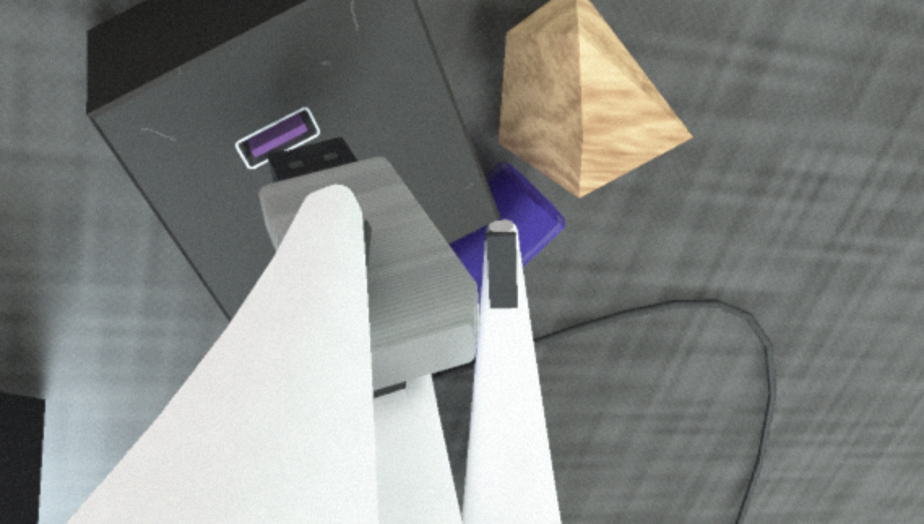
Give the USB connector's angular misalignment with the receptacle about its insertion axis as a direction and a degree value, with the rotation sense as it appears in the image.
clockwise 15.5 deg
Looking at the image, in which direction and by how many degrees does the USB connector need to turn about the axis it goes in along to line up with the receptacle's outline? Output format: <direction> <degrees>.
counterclockwise 15.5
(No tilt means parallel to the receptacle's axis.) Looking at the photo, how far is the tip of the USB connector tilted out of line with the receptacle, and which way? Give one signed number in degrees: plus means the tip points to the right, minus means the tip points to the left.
-2.3°
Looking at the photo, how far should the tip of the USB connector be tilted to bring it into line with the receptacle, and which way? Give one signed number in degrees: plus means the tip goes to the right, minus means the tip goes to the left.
2.3°
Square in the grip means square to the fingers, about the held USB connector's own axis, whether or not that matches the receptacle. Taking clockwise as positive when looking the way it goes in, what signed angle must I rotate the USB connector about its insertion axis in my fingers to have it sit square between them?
-14.7°
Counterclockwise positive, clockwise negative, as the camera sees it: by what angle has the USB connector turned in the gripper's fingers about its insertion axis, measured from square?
-14.7°
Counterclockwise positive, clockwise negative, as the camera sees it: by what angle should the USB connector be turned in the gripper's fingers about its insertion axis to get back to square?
14.7°
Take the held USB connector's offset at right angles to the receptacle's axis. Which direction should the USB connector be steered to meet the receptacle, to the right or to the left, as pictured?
It should be steered to the left.
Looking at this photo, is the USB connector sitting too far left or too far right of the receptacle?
It's sitting too far right.
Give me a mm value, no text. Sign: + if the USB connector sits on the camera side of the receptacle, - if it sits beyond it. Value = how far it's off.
-1.2
